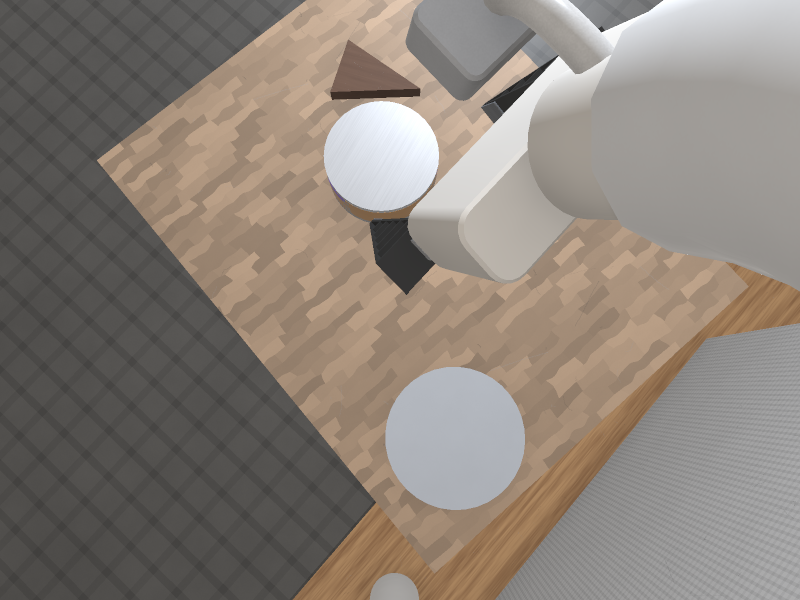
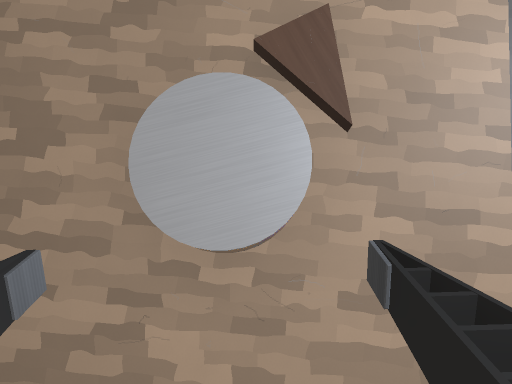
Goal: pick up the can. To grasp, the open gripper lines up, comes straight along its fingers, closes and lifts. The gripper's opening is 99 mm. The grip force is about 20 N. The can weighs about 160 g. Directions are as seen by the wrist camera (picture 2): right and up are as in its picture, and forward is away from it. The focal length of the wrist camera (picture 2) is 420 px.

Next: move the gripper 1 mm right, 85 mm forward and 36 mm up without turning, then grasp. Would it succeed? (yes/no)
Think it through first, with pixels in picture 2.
Open fingertips: (130, 168) and (324, 163)
Their height above the table: 15 mm
Way in: clear.
The fingers overlap it by 25 mm from their tips.
Width at the pads: 84 mm
Once gripped, the pads press on it head-on.
Weight: about 160 g
Center of mass: (223, 166)
The pads can hold that.
Answer: yes
